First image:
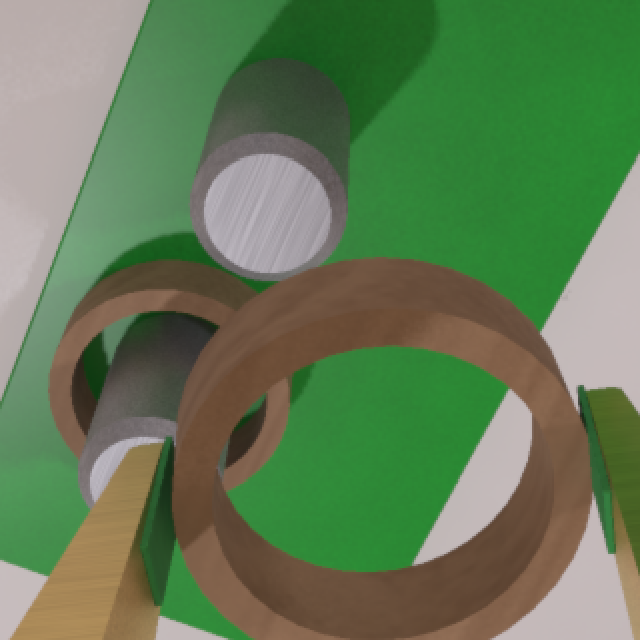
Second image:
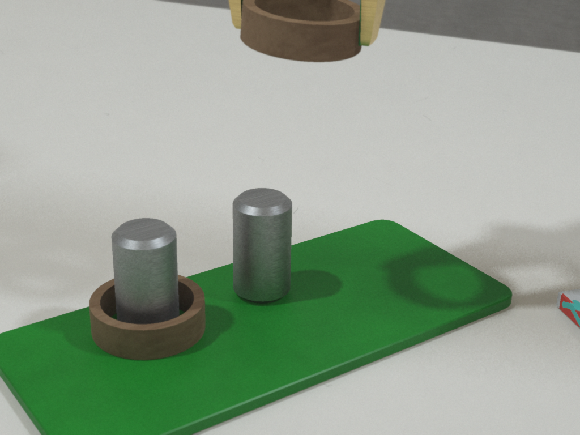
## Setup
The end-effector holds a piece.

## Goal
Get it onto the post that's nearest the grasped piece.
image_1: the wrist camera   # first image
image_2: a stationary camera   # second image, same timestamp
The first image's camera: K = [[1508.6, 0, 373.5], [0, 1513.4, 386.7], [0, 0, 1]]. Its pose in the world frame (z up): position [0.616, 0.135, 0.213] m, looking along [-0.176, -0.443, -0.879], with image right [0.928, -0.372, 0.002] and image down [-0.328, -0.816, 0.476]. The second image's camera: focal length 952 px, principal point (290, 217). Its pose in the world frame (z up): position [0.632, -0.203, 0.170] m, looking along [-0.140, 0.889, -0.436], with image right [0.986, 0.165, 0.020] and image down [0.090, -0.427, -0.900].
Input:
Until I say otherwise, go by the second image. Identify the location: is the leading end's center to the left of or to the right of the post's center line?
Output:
right
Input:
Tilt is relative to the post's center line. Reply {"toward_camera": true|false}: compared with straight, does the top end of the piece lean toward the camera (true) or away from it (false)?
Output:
{"toward_camera": true}
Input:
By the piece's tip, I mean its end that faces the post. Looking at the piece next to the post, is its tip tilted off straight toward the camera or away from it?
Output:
Its tip is tilted off away from the camera.
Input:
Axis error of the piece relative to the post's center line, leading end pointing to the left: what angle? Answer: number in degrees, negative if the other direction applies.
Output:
4
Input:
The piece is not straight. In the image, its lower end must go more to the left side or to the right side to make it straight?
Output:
right
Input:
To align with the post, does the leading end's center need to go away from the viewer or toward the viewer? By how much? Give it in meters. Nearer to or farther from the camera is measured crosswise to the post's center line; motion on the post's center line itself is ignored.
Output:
0.0069 m away
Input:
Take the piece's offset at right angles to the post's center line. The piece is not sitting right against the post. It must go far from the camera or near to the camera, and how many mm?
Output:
Far from the camera, by 6.9 mm.
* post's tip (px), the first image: (267, 214)
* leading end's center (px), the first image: (374, 438)
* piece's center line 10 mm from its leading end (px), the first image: (383, 496)
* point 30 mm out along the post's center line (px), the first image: (250, 322)
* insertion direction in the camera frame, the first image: [0.00, -0.48, 0.88]
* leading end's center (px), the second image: (300, 42)
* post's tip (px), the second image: (262, 197)
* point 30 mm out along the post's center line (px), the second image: (263, 110)
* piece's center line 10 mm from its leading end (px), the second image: (304, 9)
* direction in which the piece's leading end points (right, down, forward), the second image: [-0.10, 0.88, 0.46]
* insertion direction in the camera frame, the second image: [-0.02, 0.90, 0.44]
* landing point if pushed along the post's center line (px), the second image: (296, 207)
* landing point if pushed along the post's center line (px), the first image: (373, 215)
